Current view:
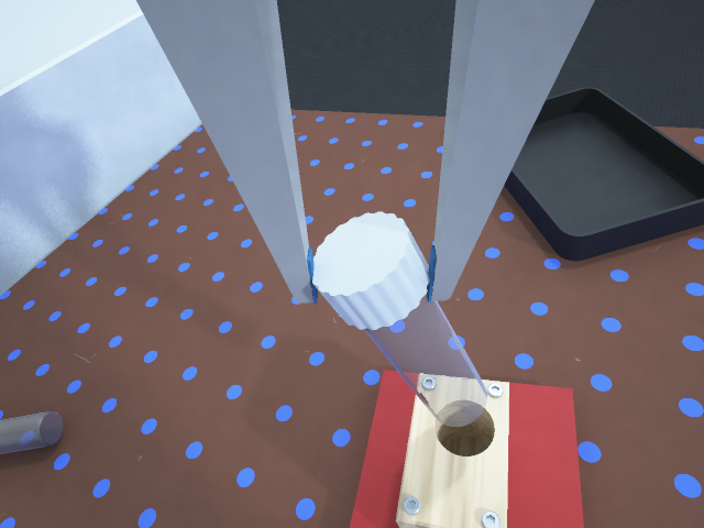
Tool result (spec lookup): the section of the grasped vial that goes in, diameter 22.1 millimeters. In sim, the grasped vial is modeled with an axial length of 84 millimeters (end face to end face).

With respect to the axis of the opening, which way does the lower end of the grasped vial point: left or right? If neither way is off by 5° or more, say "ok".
Right
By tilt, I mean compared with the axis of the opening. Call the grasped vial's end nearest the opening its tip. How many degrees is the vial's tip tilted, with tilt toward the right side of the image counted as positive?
14°
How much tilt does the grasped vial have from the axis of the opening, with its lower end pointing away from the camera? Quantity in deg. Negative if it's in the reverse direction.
1
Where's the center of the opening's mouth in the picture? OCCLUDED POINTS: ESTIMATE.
[464, 426]
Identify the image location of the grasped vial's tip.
[457, 398]
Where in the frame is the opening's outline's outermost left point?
[434, 428]
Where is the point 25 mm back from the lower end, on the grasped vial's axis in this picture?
[435, 366]
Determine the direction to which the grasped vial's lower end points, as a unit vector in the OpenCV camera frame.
[0.44, 0.62, 0.64]
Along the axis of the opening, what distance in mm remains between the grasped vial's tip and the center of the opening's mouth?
24.1 mm
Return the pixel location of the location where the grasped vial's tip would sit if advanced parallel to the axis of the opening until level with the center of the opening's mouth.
[461, 426]
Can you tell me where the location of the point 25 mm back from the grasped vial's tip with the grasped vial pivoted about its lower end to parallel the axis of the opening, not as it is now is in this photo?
[453, 362]
